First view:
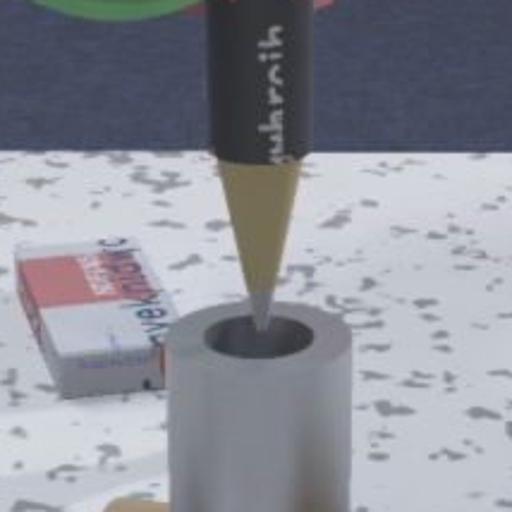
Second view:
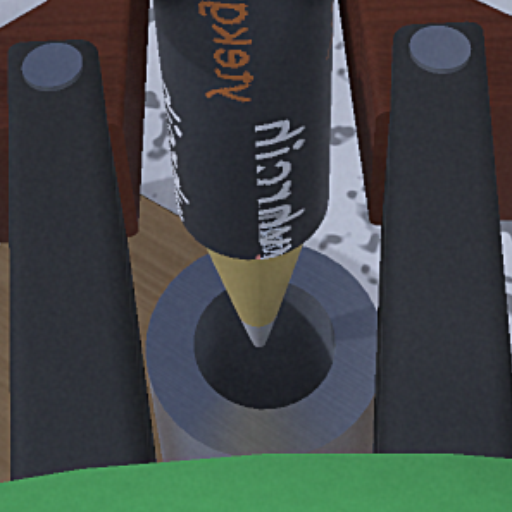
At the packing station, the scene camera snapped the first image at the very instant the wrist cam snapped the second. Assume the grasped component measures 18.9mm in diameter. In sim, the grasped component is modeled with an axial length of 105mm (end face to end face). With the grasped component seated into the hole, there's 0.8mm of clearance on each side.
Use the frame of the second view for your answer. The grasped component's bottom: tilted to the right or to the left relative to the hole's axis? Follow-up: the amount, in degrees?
0°
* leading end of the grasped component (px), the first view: [261, 329]
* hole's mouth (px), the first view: [258, 336]
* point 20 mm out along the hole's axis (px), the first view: [257, 233]
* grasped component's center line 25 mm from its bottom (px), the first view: [260, 199]
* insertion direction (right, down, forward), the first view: [0.01, 0.89, 0.46]
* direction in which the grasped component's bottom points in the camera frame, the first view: [0.01, 0.89, 0.45]
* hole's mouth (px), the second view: [264, 341]
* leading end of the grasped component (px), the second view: [259, 341]
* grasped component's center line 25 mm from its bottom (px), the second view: [254, 239]
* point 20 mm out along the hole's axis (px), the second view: [261, 261]
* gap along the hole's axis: 1 mm
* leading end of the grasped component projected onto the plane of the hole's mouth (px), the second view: [259, 345]
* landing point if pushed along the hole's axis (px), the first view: [261, 334]

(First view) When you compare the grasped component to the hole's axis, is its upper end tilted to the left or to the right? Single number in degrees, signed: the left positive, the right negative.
0

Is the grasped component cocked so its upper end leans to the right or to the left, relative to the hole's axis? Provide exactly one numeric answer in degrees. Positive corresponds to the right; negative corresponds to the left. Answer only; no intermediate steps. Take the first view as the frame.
0
